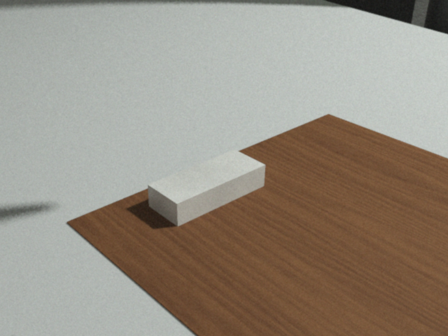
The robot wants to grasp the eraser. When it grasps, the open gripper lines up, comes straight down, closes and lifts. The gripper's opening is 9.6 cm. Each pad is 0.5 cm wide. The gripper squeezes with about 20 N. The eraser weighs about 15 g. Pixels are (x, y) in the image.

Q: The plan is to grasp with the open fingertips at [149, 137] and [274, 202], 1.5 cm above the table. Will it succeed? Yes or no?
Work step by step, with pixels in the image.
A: Way in: clear.
Between the pads: nothing. They close 0.2 cm short of it.
Answer: No
